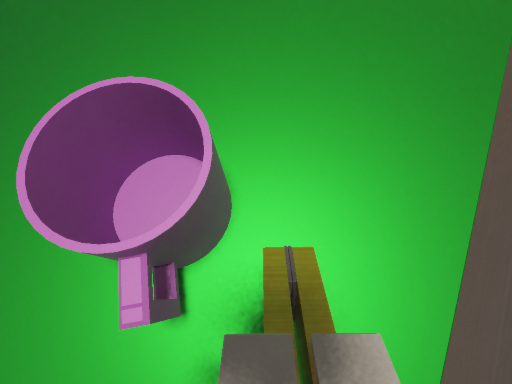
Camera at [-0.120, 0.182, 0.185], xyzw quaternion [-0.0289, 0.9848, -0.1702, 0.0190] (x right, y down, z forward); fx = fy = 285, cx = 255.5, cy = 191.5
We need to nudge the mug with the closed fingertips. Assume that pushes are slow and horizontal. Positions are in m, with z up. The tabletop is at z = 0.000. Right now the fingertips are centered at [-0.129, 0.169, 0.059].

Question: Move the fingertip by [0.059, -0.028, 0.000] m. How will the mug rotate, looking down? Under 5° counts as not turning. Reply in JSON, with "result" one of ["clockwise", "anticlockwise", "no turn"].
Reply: {"result": "no turn"}

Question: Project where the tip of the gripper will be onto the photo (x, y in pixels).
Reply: [163, 195]

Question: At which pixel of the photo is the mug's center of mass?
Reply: [154, 200]

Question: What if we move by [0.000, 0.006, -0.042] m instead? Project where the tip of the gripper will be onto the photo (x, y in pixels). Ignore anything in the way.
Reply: [281, 282]

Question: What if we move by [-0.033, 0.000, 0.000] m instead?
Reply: [365, 269]

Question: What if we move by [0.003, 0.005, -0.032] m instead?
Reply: [277, 280]

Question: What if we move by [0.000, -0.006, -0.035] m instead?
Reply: [282, 259]

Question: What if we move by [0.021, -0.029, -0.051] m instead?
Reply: [249, 222]

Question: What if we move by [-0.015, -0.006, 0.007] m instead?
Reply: [324, 250]

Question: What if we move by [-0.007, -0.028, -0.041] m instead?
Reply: [295, 223]

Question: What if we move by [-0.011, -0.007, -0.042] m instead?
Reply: [301, 259]
